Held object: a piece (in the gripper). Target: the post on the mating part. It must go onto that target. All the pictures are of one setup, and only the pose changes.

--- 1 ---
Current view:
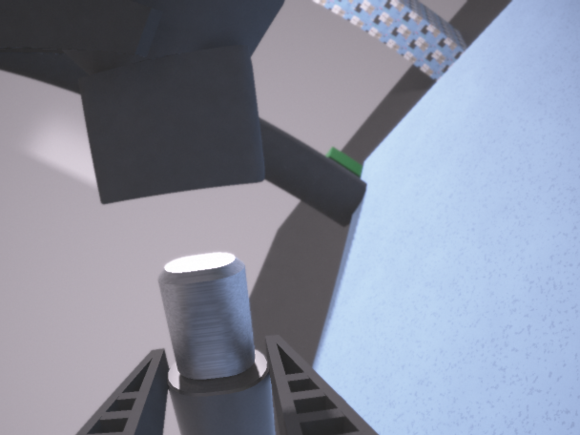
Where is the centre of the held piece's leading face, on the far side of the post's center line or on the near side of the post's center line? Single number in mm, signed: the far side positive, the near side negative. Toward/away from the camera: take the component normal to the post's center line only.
-2.8

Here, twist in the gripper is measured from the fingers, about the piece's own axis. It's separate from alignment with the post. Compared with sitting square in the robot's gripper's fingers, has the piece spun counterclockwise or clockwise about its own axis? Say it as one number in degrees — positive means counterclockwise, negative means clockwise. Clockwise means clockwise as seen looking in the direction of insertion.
14

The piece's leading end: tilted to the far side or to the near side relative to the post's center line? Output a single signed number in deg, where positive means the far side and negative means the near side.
0
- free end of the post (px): [199, 262]

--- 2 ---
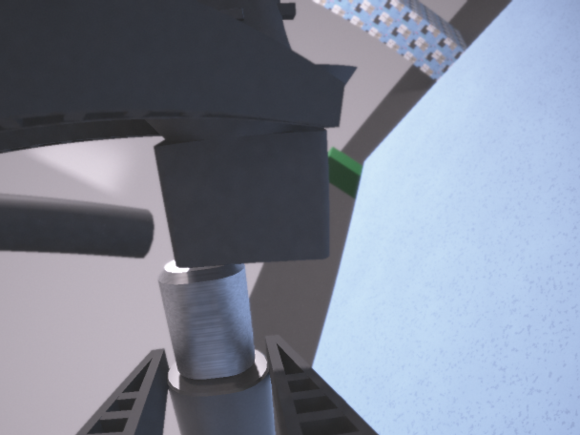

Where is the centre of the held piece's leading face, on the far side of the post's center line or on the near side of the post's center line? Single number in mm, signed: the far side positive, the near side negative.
-0.8

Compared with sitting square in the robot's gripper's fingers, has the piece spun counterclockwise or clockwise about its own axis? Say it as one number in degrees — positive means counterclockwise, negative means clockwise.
-29

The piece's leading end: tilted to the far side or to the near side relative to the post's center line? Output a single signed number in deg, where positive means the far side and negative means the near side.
6
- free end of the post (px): [199, 262]

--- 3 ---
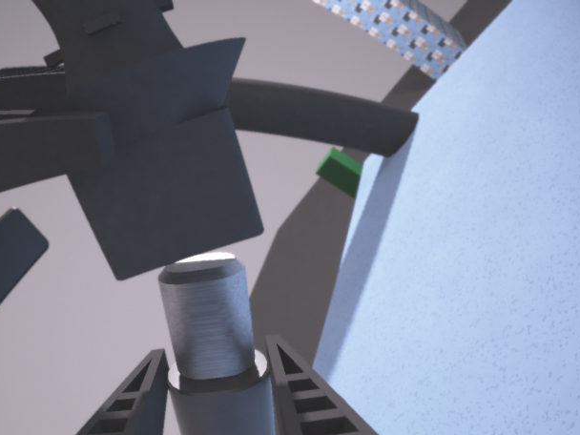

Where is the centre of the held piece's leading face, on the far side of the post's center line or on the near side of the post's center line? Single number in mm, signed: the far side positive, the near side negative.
-1.1

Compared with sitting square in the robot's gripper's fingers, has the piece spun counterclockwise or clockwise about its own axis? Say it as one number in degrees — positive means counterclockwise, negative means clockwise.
29

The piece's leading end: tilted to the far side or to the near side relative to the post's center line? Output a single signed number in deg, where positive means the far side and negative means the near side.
7
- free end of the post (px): [199, 262]

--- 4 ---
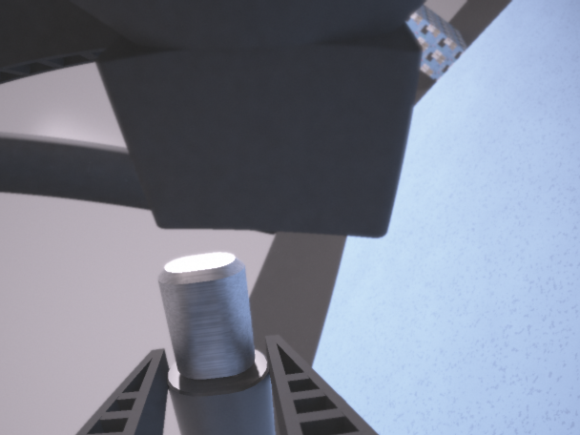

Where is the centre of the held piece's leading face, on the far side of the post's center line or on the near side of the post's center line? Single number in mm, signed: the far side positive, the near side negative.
-26.8

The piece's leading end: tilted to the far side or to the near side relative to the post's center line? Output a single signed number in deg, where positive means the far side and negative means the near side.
32
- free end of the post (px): [199, 262]

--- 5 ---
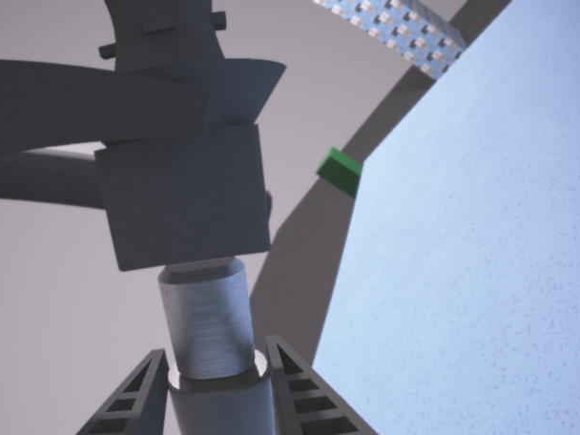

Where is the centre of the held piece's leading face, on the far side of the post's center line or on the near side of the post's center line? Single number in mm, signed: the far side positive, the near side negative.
0.0

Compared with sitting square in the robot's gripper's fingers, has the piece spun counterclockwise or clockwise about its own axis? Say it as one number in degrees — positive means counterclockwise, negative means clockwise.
0

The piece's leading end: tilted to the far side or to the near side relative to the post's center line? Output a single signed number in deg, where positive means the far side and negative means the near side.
0
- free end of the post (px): [199, 262]

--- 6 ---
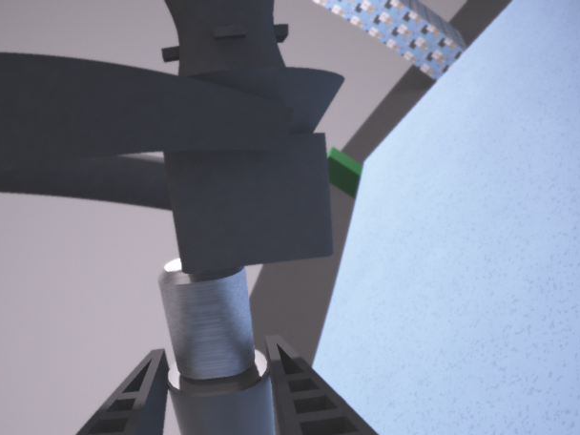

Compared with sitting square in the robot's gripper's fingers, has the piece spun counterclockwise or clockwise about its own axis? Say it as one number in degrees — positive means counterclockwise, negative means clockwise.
0

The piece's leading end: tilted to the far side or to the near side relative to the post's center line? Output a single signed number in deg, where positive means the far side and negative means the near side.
-3
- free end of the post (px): [199, 262]
